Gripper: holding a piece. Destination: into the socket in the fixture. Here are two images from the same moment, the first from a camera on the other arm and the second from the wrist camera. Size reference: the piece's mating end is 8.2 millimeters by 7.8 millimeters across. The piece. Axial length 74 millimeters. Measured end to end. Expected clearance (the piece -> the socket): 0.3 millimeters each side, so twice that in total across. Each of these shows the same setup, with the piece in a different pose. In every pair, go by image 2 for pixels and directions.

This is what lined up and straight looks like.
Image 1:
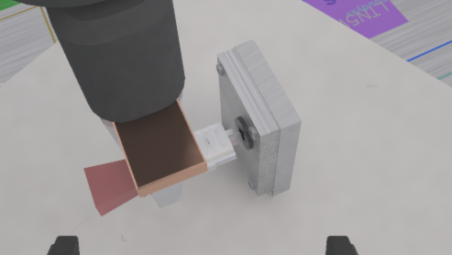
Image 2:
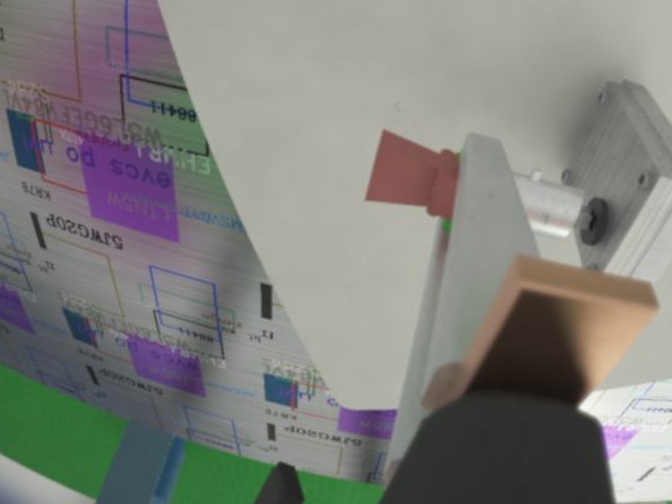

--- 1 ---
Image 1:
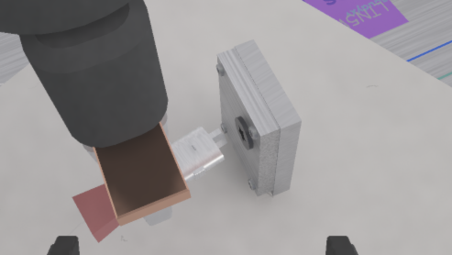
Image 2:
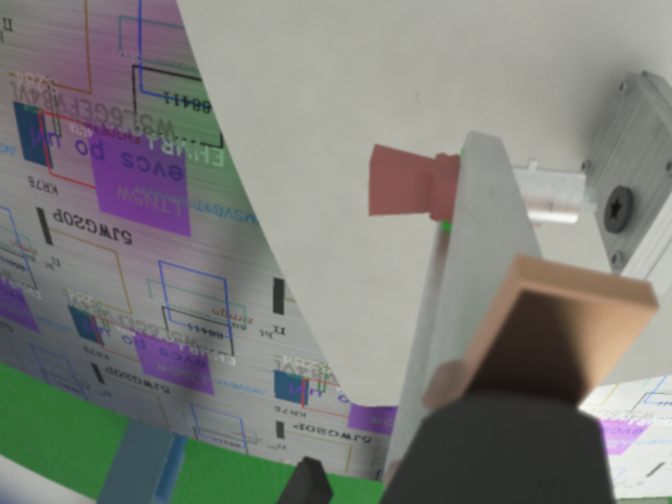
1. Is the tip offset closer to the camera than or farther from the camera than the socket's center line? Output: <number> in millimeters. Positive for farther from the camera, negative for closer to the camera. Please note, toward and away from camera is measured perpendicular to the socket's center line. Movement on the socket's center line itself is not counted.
-2.3

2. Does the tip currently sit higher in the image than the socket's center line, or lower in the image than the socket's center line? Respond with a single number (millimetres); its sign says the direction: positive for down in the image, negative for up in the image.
-0.9
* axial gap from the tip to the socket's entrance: 9.0 mm

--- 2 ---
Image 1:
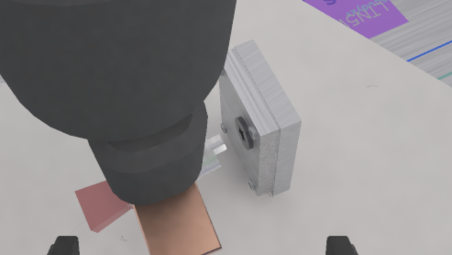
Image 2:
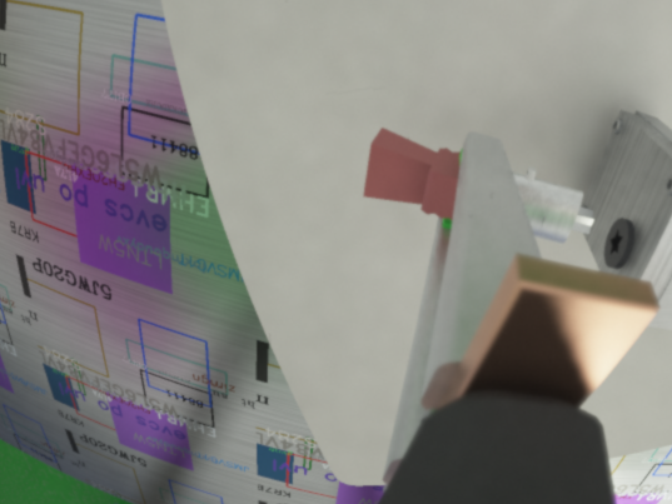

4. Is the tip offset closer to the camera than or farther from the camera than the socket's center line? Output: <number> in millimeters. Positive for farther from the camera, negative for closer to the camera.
3.3

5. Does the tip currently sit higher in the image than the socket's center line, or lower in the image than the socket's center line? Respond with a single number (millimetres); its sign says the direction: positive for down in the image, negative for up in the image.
-3.9
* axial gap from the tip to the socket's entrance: 9.1 mm

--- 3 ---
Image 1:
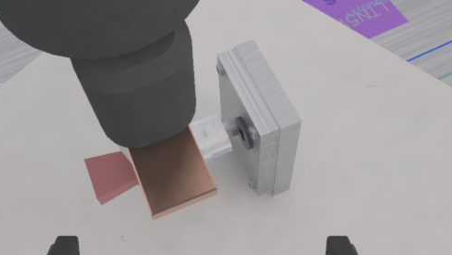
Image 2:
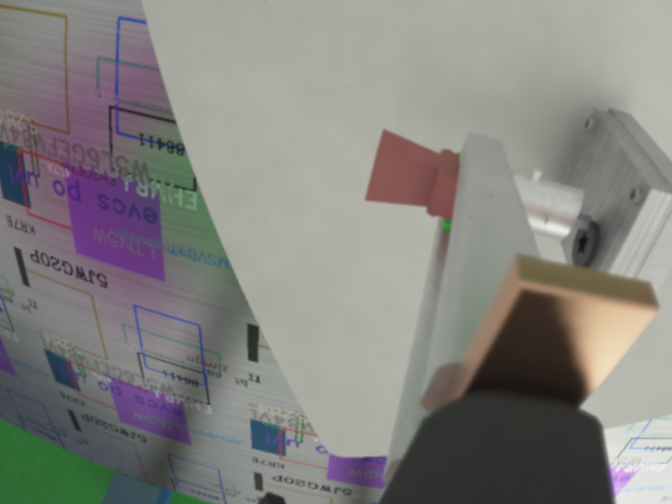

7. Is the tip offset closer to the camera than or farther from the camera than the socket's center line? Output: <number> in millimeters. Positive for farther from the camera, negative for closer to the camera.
0.4

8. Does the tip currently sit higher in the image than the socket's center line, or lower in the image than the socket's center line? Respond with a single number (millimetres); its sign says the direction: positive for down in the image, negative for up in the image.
-8.1
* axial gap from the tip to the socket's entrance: 0.2 mm
